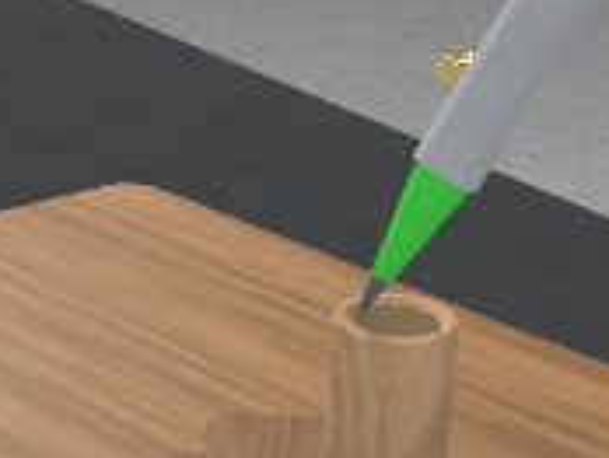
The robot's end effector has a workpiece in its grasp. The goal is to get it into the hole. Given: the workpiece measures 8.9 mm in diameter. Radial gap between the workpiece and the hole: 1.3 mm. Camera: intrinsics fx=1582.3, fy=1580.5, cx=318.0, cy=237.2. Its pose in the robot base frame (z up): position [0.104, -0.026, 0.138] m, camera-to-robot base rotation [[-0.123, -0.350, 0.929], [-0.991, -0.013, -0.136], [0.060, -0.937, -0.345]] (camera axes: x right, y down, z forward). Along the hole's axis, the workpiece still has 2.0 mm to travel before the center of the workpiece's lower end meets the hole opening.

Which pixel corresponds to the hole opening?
(396,316)
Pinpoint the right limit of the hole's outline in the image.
(441,319)
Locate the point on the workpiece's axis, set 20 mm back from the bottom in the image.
(444,174)
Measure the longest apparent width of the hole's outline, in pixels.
90
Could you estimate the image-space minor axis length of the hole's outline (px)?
35
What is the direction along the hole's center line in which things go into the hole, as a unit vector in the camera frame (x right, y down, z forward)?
[-0.06, 0.94, 0.35]
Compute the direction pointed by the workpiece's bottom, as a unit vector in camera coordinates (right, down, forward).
[-0.51, 0.84, 0.19]
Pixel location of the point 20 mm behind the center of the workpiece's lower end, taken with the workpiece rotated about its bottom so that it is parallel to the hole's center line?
(371,157)
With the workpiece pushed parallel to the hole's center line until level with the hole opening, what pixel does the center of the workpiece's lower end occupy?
(359,325)
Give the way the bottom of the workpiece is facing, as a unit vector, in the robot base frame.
[-0.05, 0.47, -0.88]
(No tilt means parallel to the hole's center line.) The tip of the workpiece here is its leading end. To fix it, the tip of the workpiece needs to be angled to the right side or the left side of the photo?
It needs to be angled to the right side.
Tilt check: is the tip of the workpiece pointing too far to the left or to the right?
left
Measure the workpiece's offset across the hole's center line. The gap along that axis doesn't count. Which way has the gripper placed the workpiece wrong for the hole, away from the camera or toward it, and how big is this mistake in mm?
Toward the camera, 4 mm.
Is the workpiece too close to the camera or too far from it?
Too close
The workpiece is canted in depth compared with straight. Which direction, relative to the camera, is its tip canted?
Toward the camera
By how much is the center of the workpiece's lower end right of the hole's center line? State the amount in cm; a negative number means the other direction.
-0.5
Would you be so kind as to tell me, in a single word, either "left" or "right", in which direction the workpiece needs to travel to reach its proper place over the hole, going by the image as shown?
right
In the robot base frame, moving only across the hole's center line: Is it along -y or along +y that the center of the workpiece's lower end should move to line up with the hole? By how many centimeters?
0.5 cm -y
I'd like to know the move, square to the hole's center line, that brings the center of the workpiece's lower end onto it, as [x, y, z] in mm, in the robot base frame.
[3.1, -5.3, 0.0]
